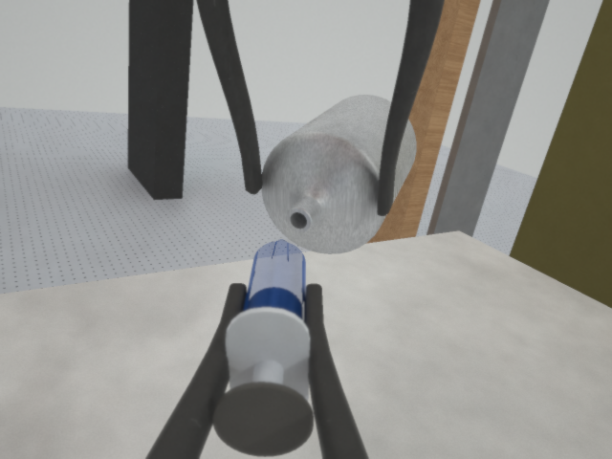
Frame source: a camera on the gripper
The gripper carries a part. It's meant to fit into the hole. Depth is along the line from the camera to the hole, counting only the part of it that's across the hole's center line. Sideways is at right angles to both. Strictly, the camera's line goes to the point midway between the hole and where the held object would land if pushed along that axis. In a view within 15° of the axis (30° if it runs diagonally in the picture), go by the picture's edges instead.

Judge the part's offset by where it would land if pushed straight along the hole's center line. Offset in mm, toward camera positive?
-3.4 mm

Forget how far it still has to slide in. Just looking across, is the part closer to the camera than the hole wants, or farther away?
farther away

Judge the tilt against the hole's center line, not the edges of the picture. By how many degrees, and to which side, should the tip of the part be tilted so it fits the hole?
17° to the right

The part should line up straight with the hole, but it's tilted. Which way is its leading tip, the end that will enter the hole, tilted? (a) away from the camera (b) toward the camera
a

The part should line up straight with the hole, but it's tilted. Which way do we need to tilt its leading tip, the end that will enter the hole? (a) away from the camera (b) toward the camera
b

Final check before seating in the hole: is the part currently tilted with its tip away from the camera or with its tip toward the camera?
It is tilted with its tip 13° away from the camera.
